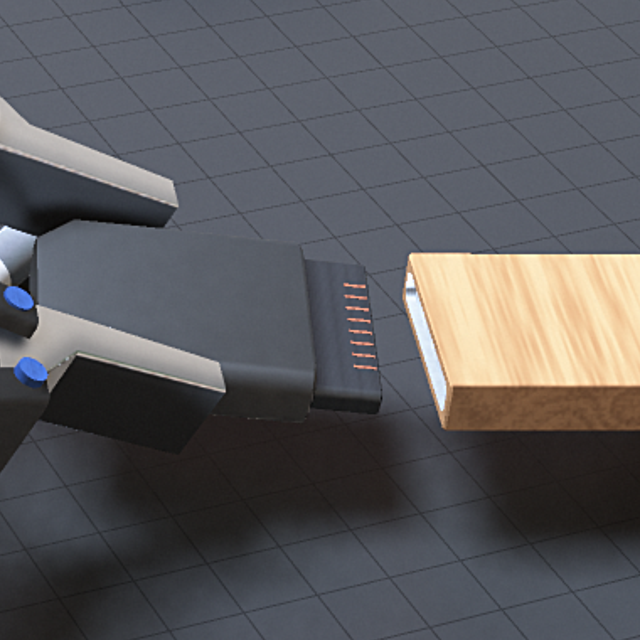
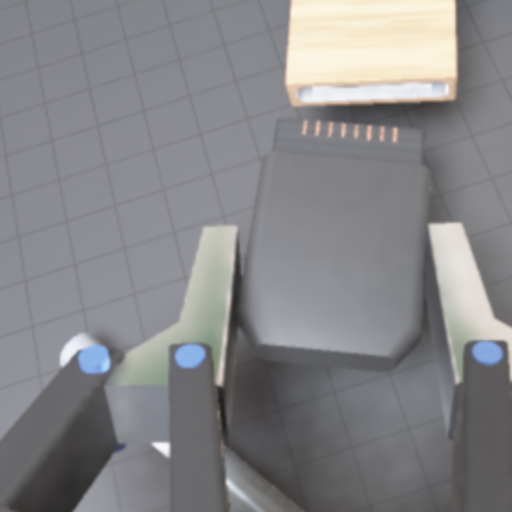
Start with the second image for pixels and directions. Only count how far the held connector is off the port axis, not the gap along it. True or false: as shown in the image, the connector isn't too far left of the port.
False
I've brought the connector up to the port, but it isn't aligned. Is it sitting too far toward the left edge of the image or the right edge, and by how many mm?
The left edge, 4.2 mm
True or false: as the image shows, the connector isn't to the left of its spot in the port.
False
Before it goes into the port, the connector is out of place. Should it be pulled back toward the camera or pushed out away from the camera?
Pulled back
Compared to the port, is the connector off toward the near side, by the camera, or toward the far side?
Toward the far side, 3.3 mm.
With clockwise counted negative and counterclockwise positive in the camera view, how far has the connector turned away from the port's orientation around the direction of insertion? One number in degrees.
-7°
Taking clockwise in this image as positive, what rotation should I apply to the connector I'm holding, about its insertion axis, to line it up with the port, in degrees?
-7°
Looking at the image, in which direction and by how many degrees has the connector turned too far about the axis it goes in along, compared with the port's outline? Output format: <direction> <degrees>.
clockwise 7
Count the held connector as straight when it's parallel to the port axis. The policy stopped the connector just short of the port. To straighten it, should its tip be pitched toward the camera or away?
Its tip should be pitched toward the camera.
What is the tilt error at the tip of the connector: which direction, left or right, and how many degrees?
Right, 3°
